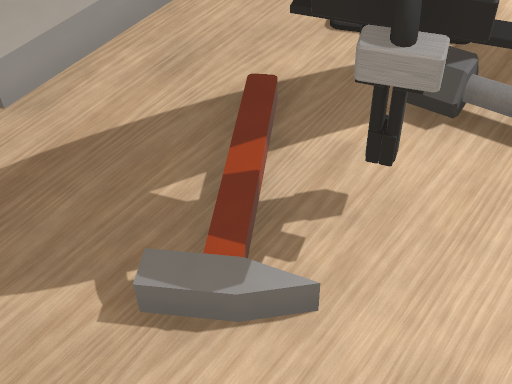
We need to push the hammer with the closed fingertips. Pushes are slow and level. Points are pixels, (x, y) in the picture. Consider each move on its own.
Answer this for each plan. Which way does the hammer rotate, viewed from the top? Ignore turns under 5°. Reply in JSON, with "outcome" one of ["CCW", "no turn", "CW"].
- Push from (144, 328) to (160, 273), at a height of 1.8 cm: {"outcome": "CW"}
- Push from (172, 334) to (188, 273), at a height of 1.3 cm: {"outcome": "CW"}
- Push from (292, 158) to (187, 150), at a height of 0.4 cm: {"outcome": "CCW"}
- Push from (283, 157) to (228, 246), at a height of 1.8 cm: {"outcome": "CCW"}
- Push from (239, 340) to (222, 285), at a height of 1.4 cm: {"outcome": "no turn"}
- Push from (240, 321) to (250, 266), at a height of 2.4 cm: {"outcome": "CCW"}
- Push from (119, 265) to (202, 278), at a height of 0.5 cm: {"outcome": "no turn"}
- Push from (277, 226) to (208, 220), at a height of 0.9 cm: {"outcome": "CCW"}
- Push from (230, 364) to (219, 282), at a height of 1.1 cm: {"outcome": "no turn"}
